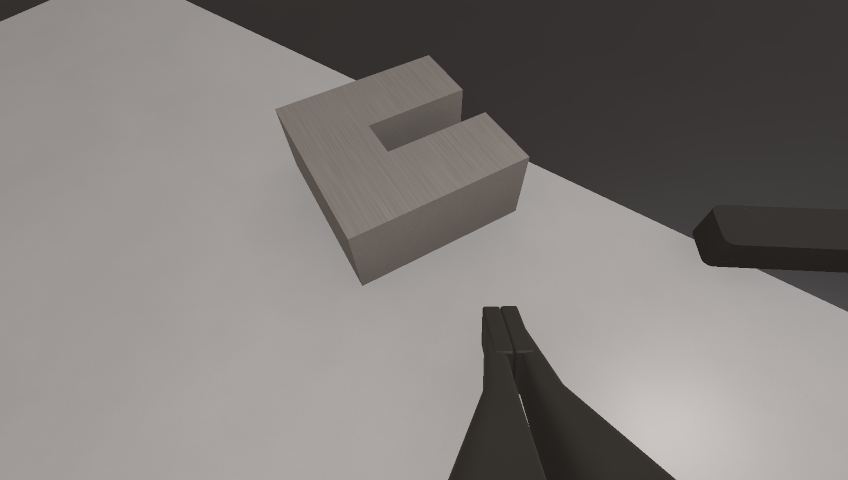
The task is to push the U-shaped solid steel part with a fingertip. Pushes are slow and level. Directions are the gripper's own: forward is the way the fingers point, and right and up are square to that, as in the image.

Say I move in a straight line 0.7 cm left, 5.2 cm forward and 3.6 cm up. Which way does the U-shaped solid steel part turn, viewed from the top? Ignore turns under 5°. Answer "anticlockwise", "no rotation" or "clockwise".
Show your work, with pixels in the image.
The push goes from (498, 325) to (466, 187).
In the image, it goes mostly up.
The center of mass is at (393, 163). Projected to the push's height, it's at (394, 175).
The push's line passes right of the center of mass.
Pushing up, right of the center of mass, turns it counterclockwise.
Answer: anticlockwise
